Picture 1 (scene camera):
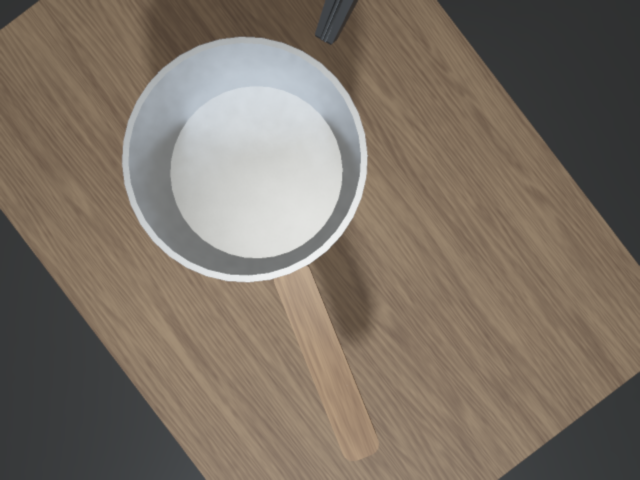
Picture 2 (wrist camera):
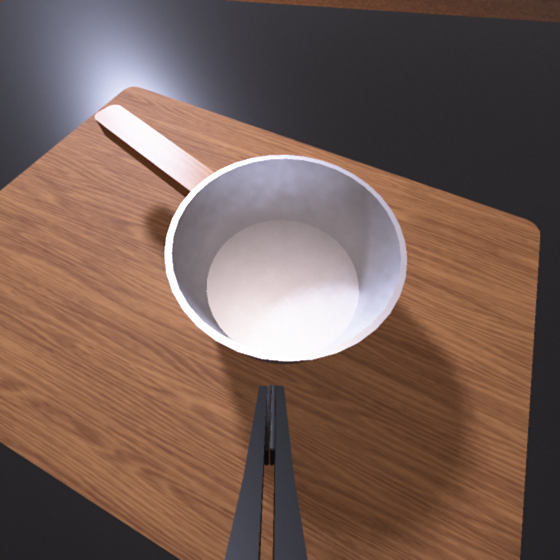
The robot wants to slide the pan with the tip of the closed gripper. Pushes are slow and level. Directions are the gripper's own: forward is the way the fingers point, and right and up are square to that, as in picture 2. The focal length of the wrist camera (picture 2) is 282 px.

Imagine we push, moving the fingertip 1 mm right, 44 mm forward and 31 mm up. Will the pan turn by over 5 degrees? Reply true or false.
false

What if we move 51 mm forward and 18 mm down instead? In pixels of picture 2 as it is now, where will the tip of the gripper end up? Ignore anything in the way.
[272, 345]

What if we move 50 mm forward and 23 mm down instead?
[272, 353]
